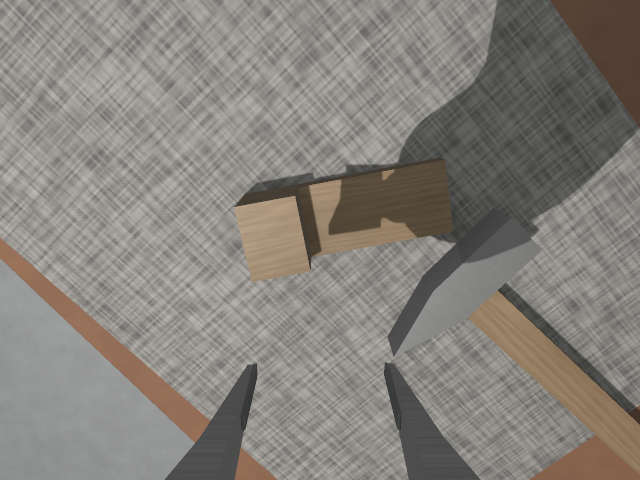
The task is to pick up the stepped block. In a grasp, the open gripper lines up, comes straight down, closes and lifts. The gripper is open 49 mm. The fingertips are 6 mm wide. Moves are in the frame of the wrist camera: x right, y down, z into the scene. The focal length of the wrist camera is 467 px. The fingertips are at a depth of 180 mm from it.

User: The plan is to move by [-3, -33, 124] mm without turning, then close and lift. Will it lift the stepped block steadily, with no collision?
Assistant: No

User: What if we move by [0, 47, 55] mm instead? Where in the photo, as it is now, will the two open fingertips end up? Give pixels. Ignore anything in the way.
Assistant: [272, 431] and [369, 430]

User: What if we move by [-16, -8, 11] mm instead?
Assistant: [221, 342] and [340, 342]

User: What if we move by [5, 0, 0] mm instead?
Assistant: [269, 370] and [396, 369]

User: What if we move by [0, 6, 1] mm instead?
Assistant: [257, 383] and [383, 382]

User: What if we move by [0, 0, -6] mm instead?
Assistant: [255, 374] and [386, 373]

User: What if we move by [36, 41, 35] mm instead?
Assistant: [346, 438] and [452, 437]

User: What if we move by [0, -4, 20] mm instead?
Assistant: [263, 348] and [377, 347]

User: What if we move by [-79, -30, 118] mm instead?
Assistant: [158, 270] and [235, 270]
